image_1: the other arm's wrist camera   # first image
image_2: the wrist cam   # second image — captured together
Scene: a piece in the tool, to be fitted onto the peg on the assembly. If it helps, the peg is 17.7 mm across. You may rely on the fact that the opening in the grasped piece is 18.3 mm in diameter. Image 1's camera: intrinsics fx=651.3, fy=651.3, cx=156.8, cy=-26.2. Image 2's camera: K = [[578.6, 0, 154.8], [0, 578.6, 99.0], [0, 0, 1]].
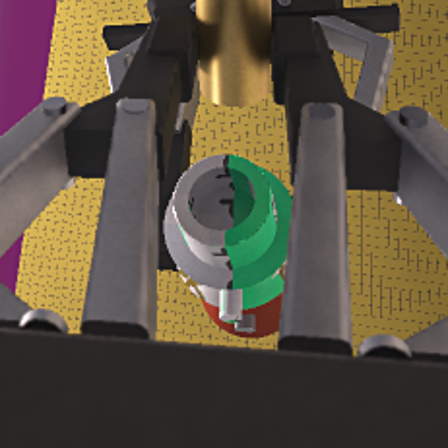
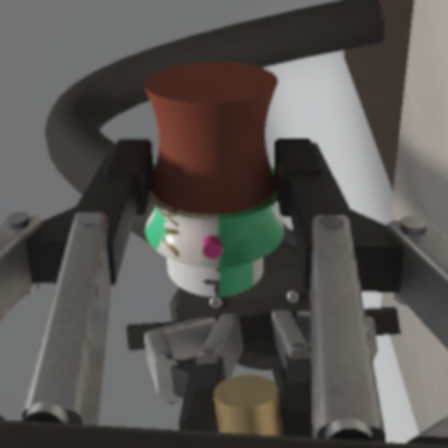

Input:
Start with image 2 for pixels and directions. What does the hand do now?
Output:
Swing the piece's back end 6° left and 19° away from the camera, pivoting on its leading end. Move the piece 3.8 mm right and 3.0 mm towards the camera. Then slide it straight on.
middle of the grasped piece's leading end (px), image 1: (221, 197)
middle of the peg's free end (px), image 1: (234, 85)
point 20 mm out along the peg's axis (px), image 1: (236, 149)
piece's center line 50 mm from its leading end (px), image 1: (247, 275)
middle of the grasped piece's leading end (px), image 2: (214, 266)
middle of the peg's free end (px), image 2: (245, 390)
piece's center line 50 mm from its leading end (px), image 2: (210, 101)
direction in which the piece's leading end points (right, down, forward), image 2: [0.06, 0.94, 0.33]
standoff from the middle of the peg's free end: 34.3 mm
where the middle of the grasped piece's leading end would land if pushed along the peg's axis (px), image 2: (231, 386)
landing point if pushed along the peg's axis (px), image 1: (218, 91)
